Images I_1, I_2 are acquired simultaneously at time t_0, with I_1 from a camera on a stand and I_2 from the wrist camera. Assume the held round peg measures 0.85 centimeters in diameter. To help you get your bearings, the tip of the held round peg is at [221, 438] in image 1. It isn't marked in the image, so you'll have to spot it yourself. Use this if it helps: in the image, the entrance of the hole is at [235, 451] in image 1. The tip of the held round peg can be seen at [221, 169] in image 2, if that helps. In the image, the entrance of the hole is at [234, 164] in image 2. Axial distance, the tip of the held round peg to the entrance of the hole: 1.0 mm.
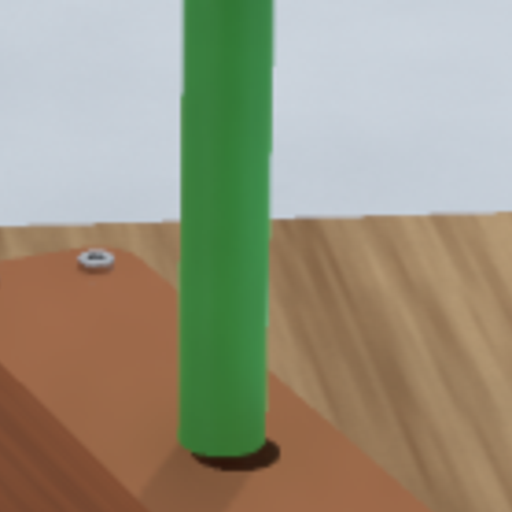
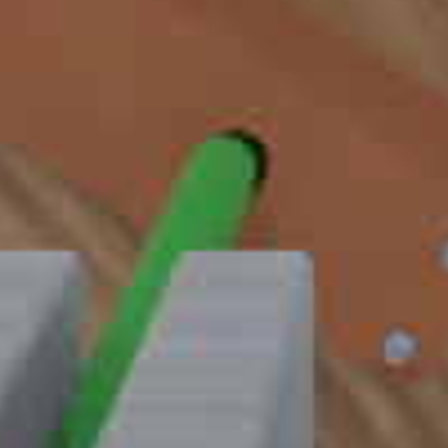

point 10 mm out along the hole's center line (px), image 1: [239, 357]
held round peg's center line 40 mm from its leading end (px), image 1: [227, 42]
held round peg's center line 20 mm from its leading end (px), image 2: [191, 239]
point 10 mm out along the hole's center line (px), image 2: [224, 199]
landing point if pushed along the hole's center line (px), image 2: [222, 166]
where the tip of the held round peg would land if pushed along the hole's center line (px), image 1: [221, 448]
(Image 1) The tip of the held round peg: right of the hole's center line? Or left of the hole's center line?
left
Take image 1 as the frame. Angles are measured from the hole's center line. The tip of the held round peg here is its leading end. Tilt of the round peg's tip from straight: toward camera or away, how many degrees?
Toward, 2°
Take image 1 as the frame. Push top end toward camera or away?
toward
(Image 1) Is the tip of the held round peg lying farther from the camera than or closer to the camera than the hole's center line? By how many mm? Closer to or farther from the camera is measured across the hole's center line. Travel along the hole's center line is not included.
farther, 0.6 mm
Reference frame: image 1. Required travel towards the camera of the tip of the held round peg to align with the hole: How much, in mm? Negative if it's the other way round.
0.6
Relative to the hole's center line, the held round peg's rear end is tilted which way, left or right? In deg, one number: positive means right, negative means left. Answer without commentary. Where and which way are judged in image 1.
-1
